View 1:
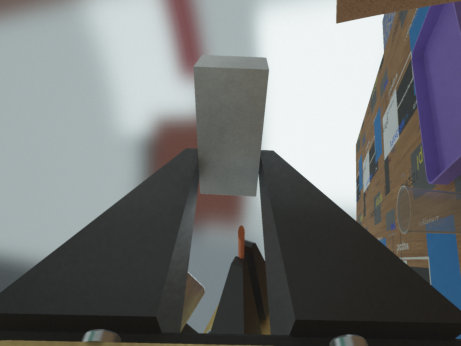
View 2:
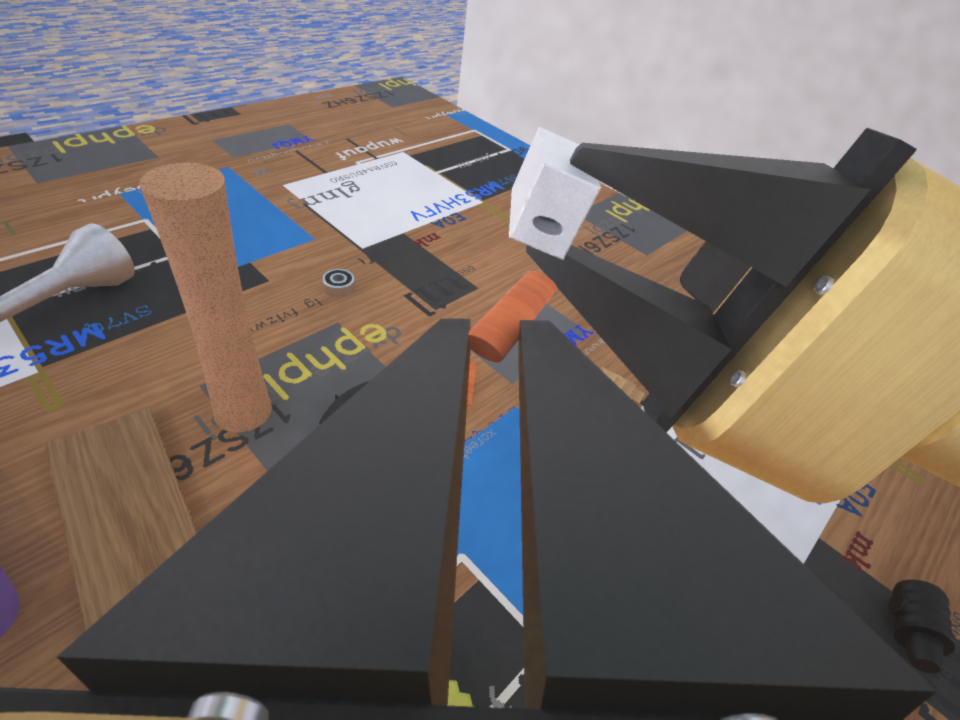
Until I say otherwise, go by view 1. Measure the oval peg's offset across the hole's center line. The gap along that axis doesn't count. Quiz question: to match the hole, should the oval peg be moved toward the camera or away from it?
Toward it
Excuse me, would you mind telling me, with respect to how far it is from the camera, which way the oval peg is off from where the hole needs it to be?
Too far from the camera
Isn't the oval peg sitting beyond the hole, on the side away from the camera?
Yes
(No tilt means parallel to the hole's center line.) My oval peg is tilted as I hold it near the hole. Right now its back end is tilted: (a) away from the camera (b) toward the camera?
a
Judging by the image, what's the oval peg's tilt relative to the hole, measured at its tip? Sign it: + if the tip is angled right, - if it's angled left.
-2°
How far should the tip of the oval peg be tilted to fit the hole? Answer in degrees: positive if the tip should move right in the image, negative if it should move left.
+2°
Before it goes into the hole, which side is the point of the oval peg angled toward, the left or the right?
It's angled toward the left.
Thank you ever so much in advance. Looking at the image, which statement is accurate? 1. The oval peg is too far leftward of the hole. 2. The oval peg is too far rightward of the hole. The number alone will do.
2
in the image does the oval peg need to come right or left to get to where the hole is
left
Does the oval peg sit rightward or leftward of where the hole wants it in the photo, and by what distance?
Rightward, 2.8 mm
